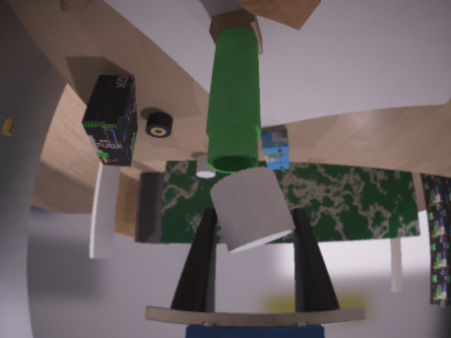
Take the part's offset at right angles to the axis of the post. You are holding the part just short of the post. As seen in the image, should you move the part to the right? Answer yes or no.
No

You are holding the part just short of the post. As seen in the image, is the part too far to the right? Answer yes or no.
Yes

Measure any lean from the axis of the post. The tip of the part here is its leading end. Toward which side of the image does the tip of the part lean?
Left

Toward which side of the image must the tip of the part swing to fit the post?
Right

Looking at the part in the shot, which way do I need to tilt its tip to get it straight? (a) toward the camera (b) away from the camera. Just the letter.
a

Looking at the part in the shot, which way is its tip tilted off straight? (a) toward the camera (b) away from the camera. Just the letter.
b
